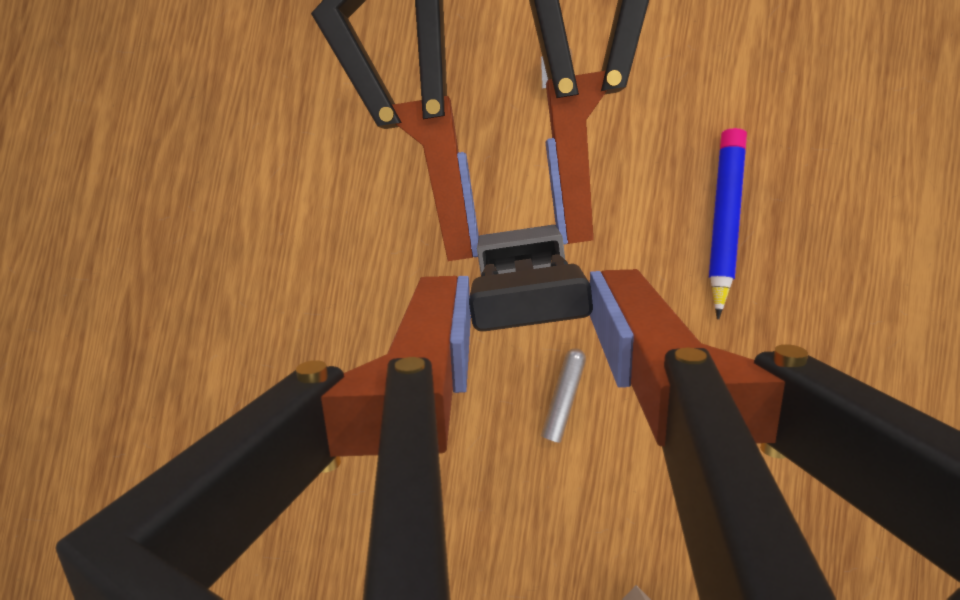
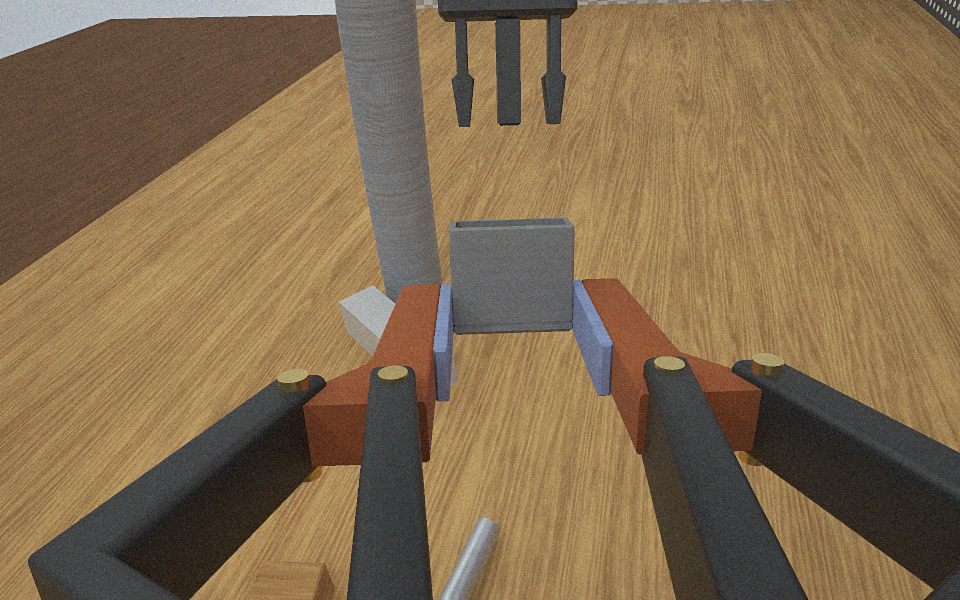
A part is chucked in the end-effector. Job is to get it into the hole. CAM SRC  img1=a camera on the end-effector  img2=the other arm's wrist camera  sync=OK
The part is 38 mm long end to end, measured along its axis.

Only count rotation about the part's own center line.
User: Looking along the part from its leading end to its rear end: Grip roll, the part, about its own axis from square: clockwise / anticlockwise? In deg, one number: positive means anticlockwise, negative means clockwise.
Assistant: -6
